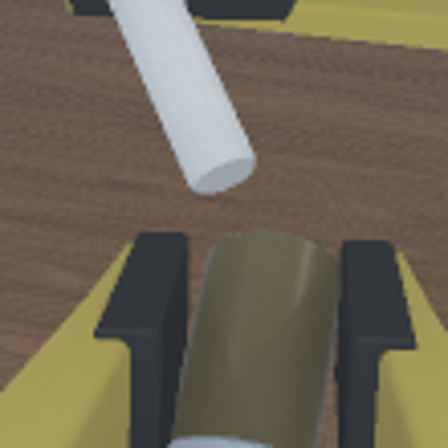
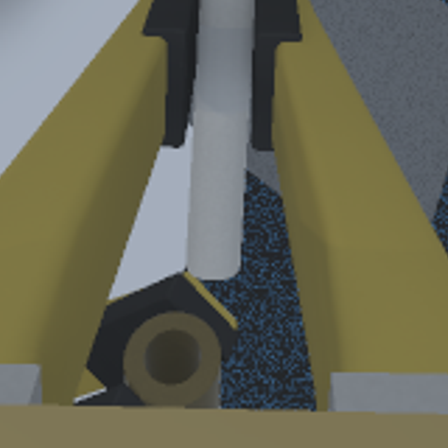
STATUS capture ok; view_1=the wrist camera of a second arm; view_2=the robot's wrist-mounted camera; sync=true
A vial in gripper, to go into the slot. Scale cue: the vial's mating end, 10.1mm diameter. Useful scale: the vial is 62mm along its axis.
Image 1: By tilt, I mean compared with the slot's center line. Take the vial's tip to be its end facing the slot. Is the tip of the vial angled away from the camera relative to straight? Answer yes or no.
yes
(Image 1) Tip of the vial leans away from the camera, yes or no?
Yes
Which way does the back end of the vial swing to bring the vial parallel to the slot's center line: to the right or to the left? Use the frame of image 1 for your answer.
Right
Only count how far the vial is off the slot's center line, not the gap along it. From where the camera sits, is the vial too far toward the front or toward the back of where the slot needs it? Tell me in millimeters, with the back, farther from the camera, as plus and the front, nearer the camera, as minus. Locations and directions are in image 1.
+5 mm
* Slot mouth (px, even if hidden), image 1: (276, 266)
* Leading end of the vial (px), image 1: (225, 176)
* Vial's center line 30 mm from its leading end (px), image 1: (148, 6)
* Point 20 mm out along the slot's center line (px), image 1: (300, 143)
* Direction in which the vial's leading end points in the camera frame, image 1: [0.42, 0.84, -0.35]
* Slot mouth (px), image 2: (172, 356)
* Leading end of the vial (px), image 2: (212, 270)
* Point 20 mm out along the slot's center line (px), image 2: (171, 295)
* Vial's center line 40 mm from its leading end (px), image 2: (224, 54)
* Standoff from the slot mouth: 0.015 m
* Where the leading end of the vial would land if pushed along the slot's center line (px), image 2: (211, 316)
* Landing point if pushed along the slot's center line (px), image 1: (203, 270)
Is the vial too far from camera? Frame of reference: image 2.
Yes
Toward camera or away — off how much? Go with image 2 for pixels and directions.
8 mm away from the camera.
